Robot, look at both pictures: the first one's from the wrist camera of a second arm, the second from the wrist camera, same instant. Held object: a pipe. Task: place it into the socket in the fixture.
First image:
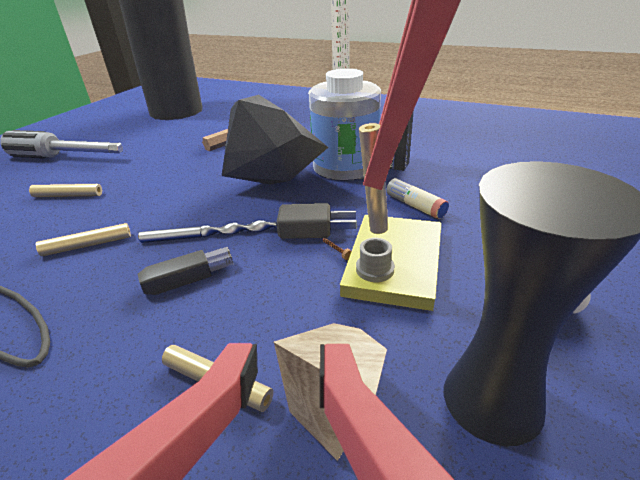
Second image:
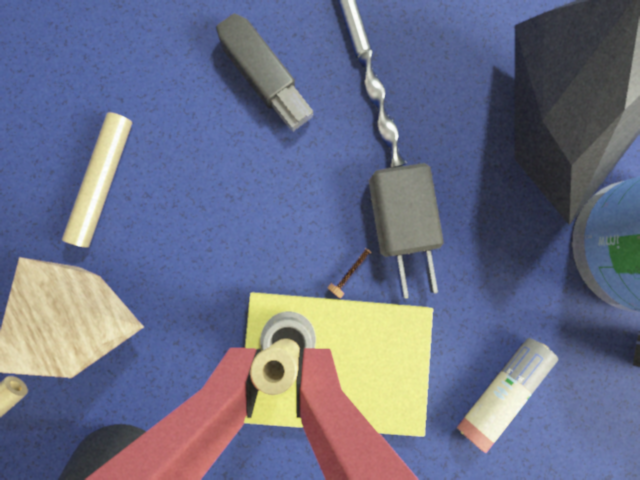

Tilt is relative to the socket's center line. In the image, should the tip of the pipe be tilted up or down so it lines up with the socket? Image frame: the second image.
up
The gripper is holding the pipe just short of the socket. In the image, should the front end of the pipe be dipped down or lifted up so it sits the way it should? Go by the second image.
up
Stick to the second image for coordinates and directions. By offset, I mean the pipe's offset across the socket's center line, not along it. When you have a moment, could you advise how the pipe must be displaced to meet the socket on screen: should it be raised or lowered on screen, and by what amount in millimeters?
Raised, 1.3 mm
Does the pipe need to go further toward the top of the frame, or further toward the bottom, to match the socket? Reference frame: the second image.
Further toward the top
